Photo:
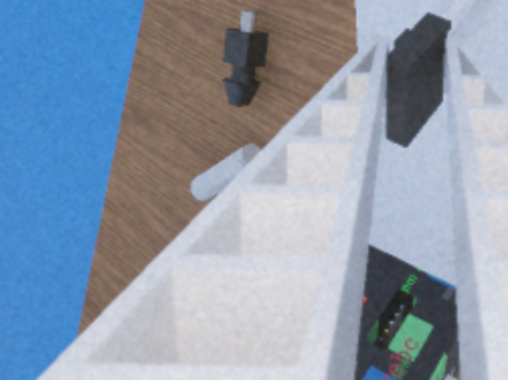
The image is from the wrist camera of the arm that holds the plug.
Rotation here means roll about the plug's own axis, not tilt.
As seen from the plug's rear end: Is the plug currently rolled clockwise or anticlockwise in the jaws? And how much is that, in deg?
Clockwise, 29 deg
